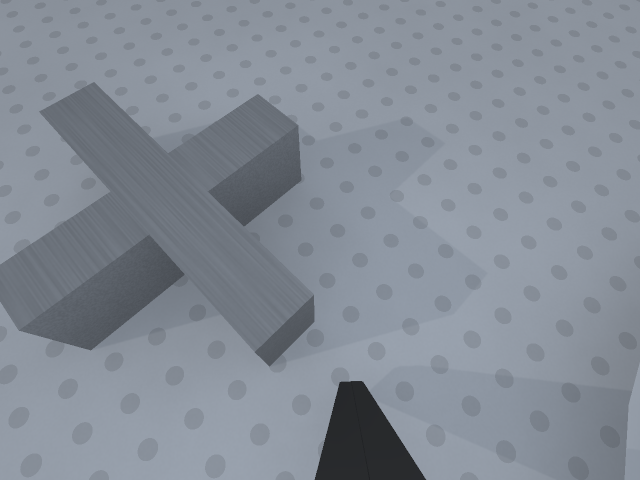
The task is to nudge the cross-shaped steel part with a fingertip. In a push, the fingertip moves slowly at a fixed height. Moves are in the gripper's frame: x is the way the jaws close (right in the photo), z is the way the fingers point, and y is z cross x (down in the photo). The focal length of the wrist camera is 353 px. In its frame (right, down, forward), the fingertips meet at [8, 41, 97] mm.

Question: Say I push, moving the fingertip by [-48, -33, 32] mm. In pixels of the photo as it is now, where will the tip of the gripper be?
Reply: [196, 244]

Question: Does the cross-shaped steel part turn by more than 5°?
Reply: No

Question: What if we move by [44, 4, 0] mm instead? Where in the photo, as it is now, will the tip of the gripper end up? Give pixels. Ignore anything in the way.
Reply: [506, 396]

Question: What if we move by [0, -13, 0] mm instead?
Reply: [351, 351]

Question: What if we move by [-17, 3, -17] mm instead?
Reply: [285, 456]

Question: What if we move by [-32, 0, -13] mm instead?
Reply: [222, 433]

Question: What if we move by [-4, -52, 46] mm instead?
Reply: [325, 176]
